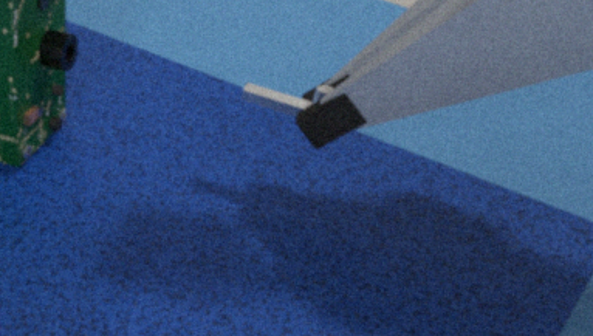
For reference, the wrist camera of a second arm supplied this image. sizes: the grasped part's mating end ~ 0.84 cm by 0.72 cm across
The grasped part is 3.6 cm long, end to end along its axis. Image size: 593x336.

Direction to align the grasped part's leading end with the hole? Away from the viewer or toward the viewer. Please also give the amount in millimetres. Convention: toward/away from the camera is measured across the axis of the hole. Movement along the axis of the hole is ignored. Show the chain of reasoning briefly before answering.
Tip at (244, 91), hole at (69, 52)
Gap along the axis ≈ 74.2 mm
Pushed straight in, it lands at (83, 56)
Its miss has a component of 14.1 px away from the viewer
Scale that way ≈ 0.88 px/mm
Offset = 14.1 / 0.88 = 16.0 mm
Answer: 16.0 mm toward

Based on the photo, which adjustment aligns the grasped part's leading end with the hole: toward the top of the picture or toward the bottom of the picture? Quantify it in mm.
0.2 mm up

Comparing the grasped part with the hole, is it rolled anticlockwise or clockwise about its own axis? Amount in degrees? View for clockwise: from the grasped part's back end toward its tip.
Hard to tell from this view: somewhere between 20° clockwise and 16° anticlockwise. A closer look or another angle would help.

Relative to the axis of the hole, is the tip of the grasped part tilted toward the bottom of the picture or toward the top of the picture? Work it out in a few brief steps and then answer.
Tip at (244, 91)
20 mm back along its center line: (291, 105)
If it were straight, that would be at (293, 101)
The difference has a component of 4.2 px toward the bottom of the picture
At about 2.47 px/mm, that's 4.2 / 2.47 = 1.7 mm
Its back end leans asin(1.7 / 20) = 5° that way, so its tip points toward the top of the picture
Answer: up
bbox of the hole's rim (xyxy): [65, 43, 73, 62]
